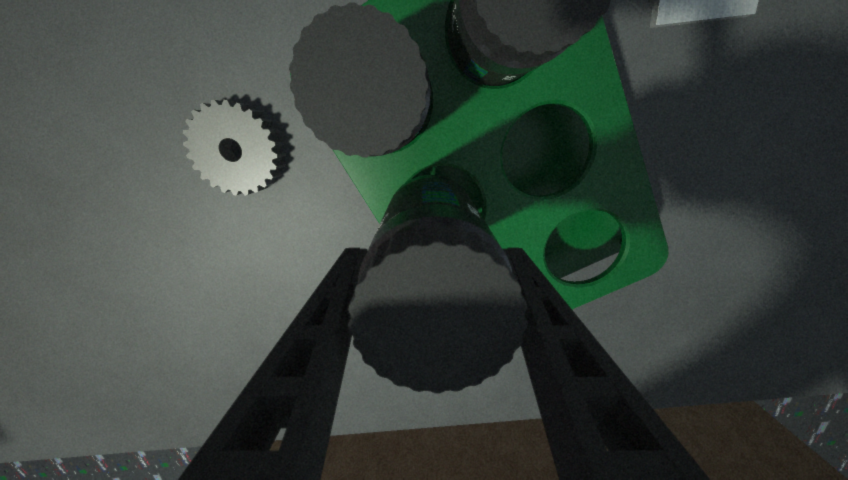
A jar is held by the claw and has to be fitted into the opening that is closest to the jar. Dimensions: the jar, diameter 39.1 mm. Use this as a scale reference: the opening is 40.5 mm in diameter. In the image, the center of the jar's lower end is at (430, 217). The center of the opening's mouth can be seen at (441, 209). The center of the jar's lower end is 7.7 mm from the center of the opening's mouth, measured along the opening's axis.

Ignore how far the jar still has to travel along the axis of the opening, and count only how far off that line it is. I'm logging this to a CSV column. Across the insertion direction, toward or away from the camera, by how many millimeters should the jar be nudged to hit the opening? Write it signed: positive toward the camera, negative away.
1
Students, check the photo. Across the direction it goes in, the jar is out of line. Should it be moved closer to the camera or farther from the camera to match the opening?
Closer
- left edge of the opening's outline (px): (400, 215)
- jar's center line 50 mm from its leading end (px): (433, 264)
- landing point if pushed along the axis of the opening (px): (430, 212)
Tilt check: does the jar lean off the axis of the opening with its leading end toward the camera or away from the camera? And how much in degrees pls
toward, 0.1 degrees
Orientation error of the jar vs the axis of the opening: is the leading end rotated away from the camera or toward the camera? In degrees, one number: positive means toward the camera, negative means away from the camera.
0.1
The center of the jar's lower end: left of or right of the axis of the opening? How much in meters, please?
left, 0.006 m
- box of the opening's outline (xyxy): [399, 166, 484, 248]
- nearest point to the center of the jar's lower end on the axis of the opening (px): (442, 213)
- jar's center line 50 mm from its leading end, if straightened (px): (433, 264)
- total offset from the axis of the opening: 0.006 m
